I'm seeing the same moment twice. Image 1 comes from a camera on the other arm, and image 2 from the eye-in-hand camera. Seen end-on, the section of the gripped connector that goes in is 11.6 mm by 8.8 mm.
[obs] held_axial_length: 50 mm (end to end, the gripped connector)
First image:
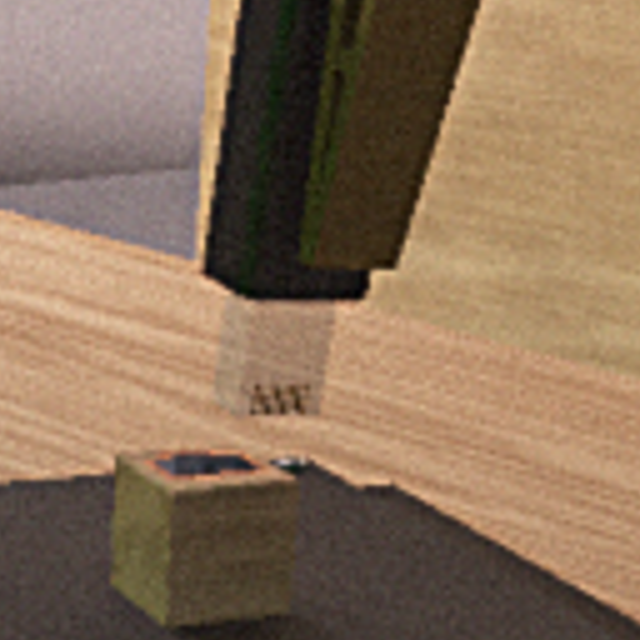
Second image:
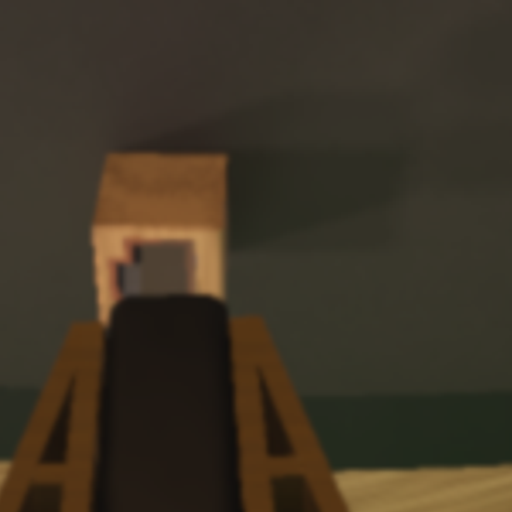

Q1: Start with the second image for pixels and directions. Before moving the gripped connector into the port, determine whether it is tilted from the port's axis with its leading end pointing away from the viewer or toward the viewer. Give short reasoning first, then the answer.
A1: Leading end at [171, 278]
30 mm back along its center line: [172, 446]
If it were straight, that would be at [155, 459]
The difference has a component of 14.0 px toward the viewer
At about 6.35 px/mm, that's 14.0 / 6.35 = 2.2 mm
Its tail end leans asin(2.2 / 30) = 4° that way, so its leading end points away from the viewer
Answer: Away
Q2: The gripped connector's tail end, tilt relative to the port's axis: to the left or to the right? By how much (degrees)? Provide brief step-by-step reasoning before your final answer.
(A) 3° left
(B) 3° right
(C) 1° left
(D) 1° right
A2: Leading end at [171, 278]
30 mm back along its center line: [172, 446]
If it were straight, that would be at [155, 459]
The difference has a component of 15.9 px to the right
At about 9.82 px/mm, that's 15.9 / 9.82 = 1.6 mm
Its tail end leans asin(1.6 / 30) = 3° that way, so its leading end points to the left
Answer: B
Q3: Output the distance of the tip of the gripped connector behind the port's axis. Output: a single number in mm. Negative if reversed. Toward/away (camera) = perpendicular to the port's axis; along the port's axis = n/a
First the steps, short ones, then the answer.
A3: The second image: leading end at [171, 278], port at [160, 280]
The first image: leading end at [264, 409], port at [207, 466]
Let g be the gap along the axis, d the offset away from the second image's camera, and s the offset to the right in the second image
s ≈ 1.4 mm
In the second image it looks -0.4 mm out along the axis: 0.64 g + 0.77 d - 0.01 s = -0.4
In the first image it looks 7.3 mm out along the axis: 0.96 g - 0.1 d - 0.26 s = 7.3
Solving: g = 7.3 mm, d = -6.6 mm
Answer: -6.6
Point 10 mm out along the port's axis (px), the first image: [211, 386]
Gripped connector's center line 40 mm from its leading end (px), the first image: [317, 72]
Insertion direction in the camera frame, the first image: [-0.06, 0.90, 0.43]
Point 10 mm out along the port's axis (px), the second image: [154, 331]
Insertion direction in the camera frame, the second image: [-0.04, -0.40, 0.91]
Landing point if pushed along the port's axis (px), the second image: [175, 243]
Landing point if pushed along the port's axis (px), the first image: [260, 467]
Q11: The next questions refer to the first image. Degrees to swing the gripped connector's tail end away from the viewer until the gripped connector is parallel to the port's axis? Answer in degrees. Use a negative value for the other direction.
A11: 1
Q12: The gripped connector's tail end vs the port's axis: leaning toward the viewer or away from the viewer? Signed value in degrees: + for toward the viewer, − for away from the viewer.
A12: 1
